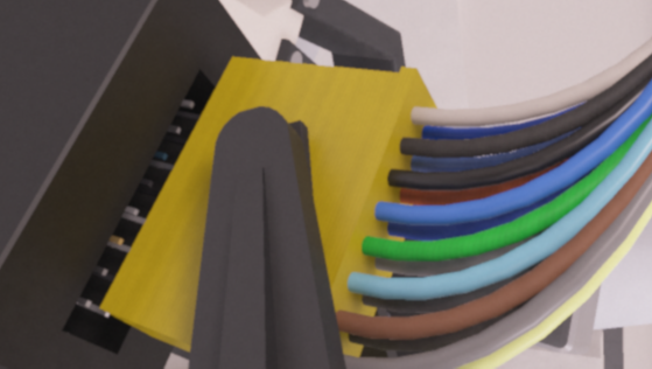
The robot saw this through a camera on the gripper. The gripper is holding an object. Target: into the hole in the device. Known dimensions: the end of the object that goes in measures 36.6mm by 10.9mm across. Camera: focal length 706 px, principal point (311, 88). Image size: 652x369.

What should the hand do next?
Tilt the object's rear end 4° away from the viewer, pivoting on its leading end. Shift the object 3 mm toward the bottom of the picture and 1 mm toward the viewer. Then push it straight in.
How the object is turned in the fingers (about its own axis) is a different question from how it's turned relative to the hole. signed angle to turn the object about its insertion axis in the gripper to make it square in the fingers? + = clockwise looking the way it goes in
-4°
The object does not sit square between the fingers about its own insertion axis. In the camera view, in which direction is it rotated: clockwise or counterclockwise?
Clockwise
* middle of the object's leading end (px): (192, 190)
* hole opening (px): (160, 206)
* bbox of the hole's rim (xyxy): [61, 68, 236, 354]
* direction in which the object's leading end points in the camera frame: [-0.83, -0.10, 0.55]
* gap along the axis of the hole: 4 mm
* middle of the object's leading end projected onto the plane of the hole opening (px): (171, 185)
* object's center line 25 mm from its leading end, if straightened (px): (358, 235)
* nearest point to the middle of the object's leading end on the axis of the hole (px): (180, 213)
